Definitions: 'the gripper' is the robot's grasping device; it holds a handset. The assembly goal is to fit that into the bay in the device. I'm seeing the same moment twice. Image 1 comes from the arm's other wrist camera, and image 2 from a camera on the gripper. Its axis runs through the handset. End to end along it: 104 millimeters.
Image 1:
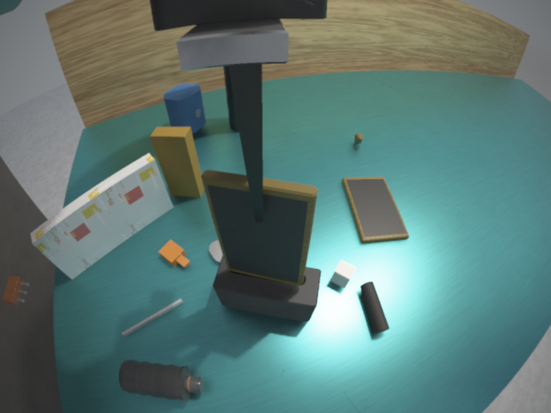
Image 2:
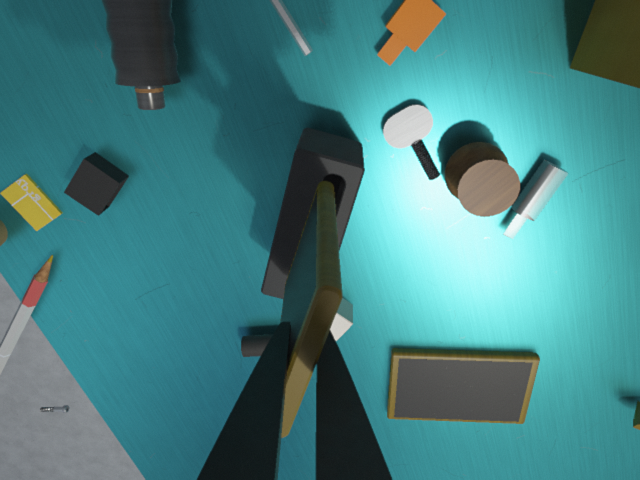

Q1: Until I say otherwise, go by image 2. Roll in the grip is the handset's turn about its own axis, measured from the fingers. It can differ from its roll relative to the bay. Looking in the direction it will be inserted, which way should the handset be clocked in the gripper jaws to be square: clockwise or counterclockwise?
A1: Counterclockwise
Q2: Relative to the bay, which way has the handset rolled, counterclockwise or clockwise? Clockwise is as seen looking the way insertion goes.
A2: clockwise
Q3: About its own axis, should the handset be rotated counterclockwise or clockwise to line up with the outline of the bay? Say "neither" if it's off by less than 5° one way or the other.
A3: neither
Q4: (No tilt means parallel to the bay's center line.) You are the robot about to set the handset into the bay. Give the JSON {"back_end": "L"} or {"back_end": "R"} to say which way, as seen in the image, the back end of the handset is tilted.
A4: {"back_end": "R"}
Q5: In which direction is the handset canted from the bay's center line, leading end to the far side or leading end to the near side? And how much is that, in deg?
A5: 1.5° to the far side
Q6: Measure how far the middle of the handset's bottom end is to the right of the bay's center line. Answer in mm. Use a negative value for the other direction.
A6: -5.4
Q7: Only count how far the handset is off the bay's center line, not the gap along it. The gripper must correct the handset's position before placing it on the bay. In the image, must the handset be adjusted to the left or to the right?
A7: To the right
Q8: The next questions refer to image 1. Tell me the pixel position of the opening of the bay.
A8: [265, 273]
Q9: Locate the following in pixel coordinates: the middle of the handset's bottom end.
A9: [264, 274]
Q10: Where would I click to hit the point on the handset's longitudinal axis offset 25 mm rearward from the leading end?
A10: [263, 259]
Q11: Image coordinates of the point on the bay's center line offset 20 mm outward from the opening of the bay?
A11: [265, 262]
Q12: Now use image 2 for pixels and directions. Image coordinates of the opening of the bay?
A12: [319, 233]
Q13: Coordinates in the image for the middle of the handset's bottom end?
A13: [308, 237]
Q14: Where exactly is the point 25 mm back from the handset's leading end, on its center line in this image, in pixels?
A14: [307, 259]
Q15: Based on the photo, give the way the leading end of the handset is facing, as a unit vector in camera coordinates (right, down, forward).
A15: [0.00, -0.42, 0.91]
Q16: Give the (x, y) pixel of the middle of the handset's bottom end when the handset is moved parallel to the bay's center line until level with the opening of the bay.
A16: [309, 231]
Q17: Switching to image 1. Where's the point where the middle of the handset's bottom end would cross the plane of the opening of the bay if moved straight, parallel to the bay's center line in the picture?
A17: [264, 278]
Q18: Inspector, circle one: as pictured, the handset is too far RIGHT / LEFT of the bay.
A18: Left
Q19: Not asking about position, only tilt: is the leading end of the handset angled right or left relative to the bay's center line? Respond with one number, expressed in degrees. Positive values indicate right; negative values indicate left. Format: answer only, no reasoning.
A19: 1.1
